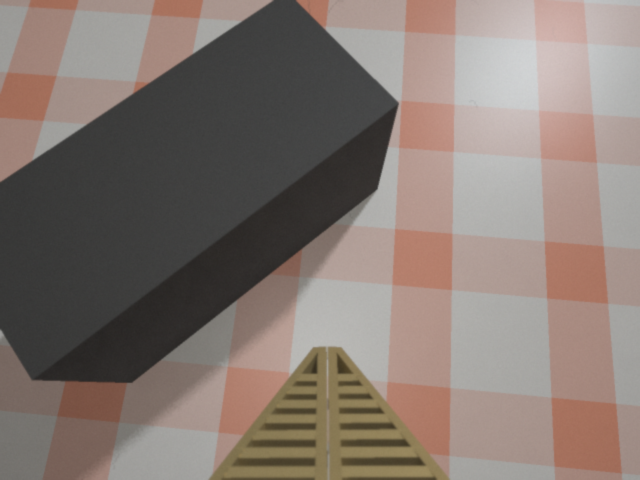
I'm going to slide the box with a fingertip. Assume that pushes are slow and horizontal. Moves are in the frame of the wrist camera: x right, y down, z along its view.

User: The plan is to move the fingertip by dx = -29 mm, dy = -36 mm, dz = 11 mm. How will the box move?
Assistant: It slides along with almost no turn.

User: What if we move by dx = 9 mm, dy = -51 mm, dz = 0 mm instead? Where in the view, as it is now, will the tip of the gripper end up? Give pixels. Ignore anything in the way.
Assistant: (368, 146)
